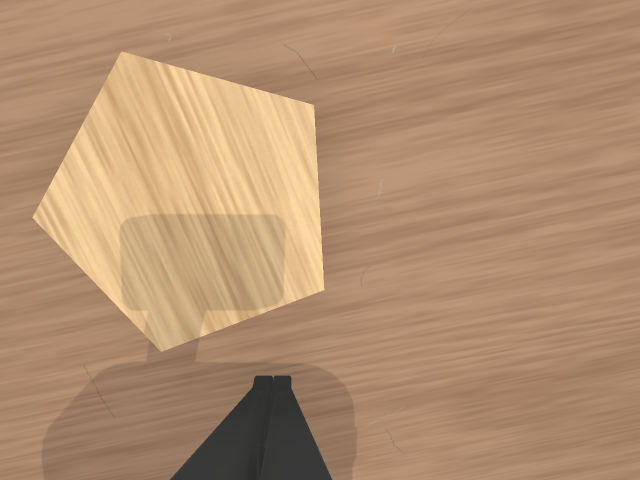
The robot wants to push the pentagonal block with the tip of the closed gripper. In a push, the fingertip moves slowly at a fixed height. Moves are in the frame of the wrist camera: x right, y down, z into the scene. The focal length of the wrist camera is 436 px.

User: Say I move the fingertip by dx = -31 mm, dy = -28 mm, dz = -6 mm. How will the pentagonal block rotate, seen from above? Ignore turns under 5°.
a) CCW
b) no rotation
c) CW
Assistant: c

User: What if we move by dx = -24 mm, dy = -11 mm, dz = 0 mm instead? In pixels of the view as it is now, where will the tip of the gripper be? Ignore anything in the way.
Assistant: [198, 358]
